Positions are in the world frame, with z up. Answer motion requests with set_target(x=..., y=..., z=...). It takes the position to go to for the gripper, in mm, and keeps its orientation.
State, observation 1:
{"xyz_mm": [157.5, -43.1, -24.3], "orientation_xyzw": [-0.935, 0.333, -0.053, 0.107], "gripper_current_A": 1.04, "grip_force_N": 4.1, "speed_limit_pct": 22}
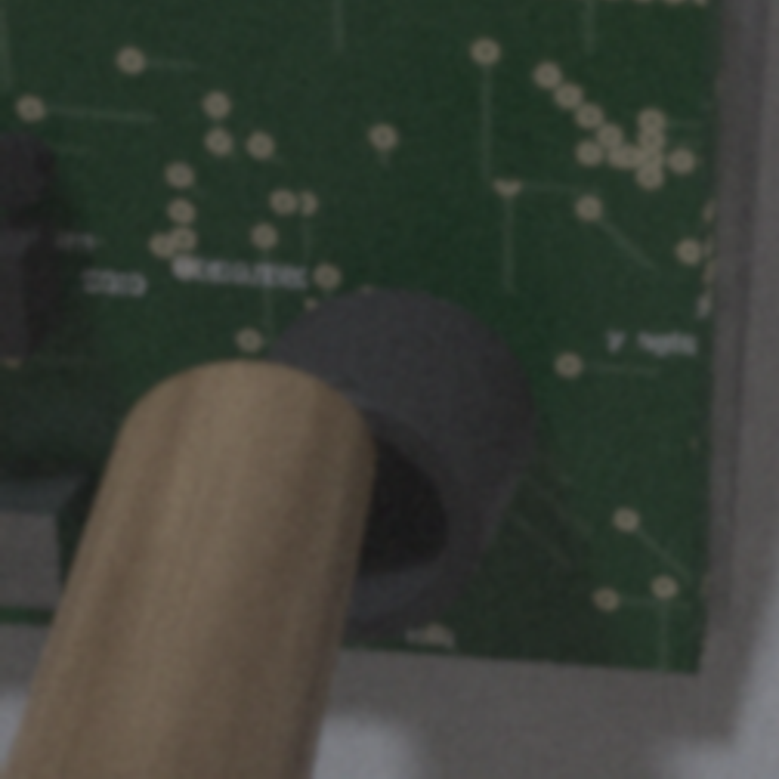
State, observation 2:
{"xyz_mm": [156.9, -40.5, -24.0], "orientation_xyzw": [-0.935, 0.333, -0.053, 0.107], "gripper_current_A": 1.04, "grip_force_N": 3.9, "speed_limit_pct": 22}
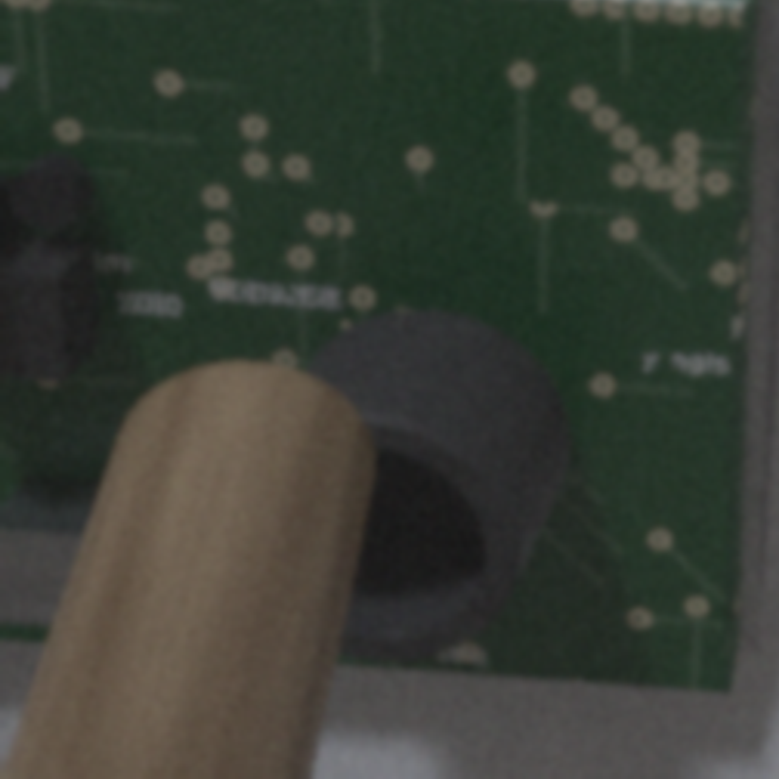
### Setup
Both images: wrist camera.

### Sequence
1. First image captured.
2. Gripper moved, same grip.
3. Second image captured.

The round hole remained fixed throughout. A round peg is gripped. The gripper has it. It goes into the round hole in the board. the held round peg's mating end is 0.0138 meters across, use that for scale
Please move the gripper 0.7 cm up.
set_target(x=156.9, y=-40.5, z=-17.0)
